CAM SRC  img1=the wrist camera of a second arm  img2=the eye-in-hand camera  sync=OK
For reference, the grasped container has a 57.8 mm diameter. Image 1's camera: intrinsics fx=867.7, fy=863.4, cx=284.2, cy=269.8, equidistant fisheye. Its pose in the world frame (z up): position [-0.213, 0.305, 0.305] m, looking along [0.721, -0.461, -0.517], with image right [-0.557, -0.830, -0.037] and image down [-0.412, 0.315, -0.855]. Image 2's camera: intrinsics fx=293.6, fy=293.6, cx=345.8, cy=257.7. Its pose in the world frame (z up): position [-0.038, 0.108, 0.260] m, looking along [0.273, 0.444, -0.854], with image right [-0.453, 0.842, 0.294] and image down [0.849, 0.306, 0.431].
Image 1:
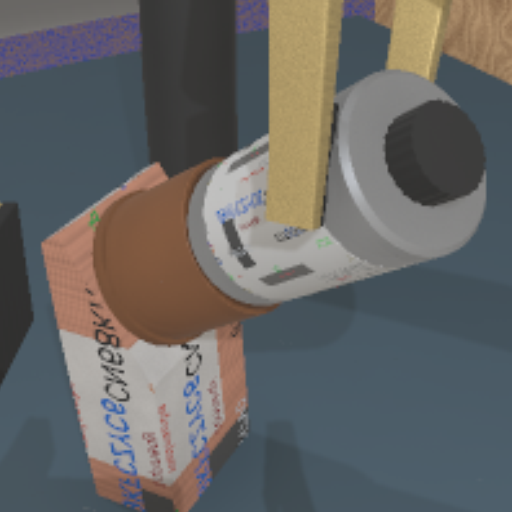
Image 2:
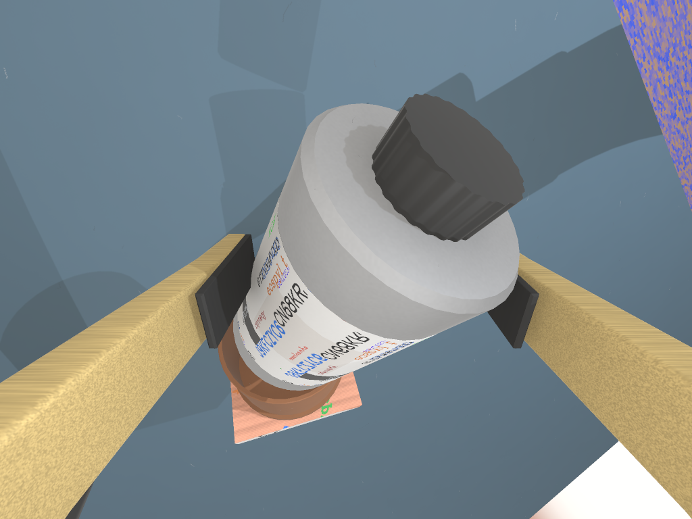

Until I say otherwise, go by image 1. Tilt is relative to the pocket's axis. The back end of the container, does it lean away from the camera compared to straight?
No
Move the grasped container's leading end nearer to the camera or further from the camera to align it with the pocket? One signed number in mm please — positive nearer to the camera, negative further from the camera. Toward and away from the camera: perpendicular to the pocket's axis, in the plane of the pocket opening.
-6
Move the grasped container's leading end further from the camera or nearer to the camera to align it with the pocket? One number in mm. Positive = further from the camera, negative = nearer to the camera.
6
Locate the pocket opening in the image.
(243, 234)
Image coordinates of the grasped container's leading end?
(253, 230)
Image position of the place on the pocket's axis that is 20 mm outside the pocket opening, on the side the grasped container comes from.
(281, 219)
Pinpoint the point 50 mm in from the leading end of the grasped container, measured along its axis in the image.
(330, 197)
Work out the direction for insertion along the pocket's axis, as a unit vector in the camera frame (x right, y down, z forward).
[-0.76, 0.26, 0.60]
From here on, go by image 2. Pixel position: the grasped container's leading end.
(297, 324)
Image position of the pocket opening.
(286, 332)
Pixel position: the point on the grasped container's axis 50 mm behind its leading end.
(342, 277)
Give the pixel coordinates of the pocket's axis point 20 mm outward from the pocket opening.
(284, 316)
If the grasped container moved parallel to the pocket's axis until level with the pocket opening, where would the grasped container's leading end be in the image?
(298, 331)
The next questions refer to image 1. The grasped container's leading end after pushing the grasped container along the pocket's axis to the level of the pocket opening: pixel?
(234, 238)
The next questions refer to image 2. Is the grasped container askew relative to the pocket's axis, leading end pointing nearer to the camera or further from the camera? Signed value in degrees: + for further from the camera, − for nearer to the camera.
4
